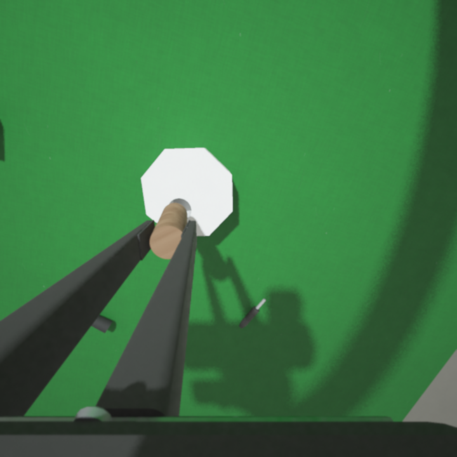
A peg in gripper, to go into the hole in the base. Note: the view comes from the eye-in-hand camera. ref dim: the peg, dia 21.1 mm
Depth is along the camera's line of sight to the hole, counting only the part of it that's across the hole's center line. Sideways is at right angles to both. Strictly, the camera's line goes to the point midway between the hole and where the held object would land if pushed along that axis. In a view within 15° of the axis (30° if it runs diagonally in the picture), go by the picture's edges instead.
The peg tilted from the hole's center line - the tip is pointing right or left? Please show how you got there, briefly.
Tip at [174, 214]
50 mm back along its center line: [170, 234]
If it were straight, that would be at [162, 235]
The difference has a component of 6.6 px right
At about 1.58 px/mm, that's 6.6 / 1.58 = 4.2 mm
Its rear end leans asin(4.2 / 50) = 5° that way, so its tip points left
Answer: Left
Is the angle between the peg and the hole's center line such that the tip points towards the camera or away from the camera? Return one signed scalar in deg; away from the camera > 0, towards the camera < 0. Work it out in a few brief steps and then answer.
If it were straight, the peg would be seen about 18° from end-on
It's seen about 15° from end-on
Its rear end leans 18 - 15 = 3° towards the camera, so its tip points away from the camera
Answer: 3
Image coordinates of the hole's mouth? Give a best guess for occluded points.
[179, 209]
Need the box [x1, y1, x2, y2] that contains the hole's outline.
[167, 198, 191, 221]
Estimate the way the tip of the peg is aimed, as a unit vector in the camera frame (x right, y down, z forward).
[-0.15, -0.31, 0.94]
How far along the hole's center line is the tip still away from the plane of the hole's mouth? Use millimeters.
Unclear from this far: roughly 24 to 48 mm. A closer look would settle it.
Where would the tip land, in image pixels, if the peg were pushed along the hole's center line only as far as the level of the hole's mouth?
[179, 207]
